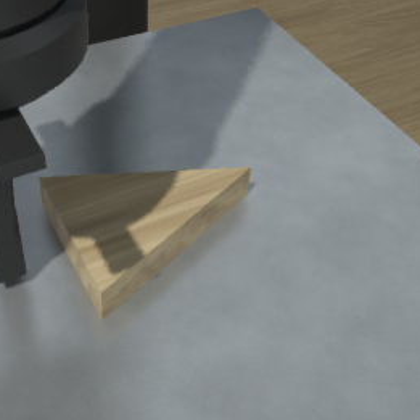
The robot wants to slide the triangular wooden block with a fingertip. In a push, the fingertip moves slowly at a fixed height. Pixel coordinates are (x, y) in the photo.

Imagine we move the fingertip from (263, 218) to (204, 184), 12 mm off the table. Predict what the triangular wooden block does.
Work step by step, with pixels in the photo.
In the photo, it goes mostly left.
The center of mass is at (133, 221).
The push's line passes above the center of mass.
Pushing left, above the center of mass, turns it counterclockwise.
Answer: It slides, and turns counterclockwise by about 20° (seen from above).
